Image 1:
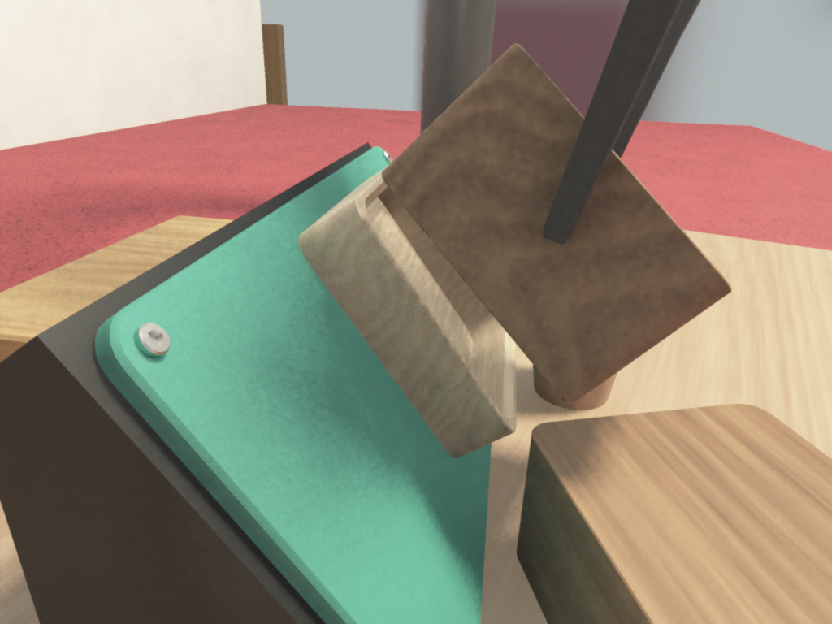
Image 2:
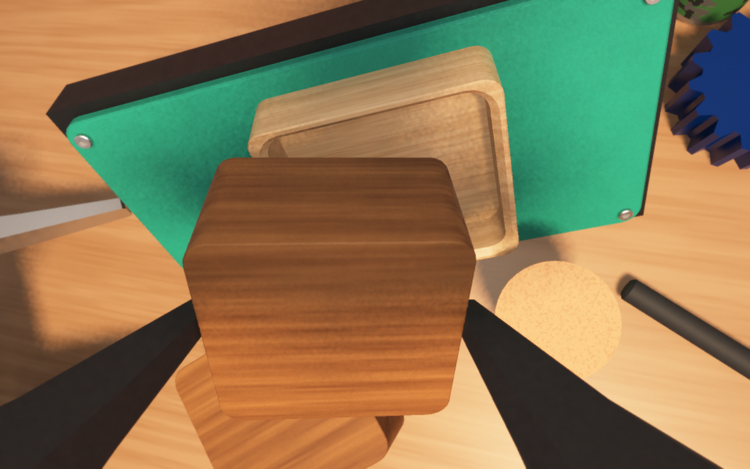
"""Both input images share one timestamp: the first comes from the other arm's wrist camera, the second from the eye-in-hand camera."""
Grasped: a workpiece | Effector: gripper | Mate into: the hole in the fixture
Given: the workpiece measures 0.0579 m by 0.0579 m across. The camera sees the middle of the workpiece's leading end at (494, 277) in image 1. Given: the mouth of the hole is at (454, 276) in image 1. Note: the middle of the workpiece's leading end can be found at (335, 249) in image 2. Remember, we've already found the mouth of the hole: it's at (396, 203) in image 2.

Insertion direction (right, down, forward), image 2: [-0.01, -0.75, 0.67]
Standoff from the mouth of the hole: 13.0 mm
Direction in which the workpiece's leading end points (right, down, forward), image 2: [-0.05, -0.61, 0.79]
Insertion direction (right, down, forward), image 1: [-0.82, 0.46, 0.34]
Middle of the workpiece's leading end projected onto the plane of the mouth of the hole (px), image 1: (447, 303)
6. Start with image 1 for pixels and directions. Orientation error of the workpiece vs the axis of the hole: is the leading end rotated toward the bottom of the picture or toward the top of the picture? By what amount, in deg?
Down, 10°
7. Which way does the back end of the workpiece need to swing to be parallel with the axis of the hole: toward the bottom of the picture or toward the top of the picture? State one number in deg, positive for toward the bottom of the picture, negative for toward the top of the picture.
10
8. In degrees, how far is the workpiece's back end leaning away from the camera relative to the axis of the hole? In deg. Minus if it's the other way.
2
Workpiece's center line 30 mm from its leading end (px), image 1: (600, 188)
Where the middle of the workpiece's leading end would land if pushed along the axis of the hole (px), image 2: (337, 215)
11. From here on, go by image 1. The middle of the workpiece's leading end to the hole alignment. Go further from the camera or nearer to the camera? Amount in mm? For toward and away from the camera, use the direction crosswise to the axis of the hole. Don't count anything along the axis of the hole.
Further, 17.4 mm
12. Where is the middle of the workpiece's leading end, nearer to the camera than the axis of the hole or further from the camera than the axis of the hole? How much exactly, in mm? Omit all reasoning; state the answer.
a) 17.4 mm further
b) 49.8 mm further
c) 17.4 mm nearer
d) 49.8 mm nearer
c
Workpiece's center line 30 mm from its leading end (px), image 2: (334, 331)
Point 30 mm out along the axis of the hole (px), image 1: (555, 218)
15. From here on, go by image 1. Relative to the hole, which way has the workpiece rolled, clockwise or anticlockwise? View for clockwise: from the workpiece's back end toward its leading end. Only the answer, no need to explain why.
Clockwise
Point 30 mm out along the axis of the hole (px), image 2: (401, 287)
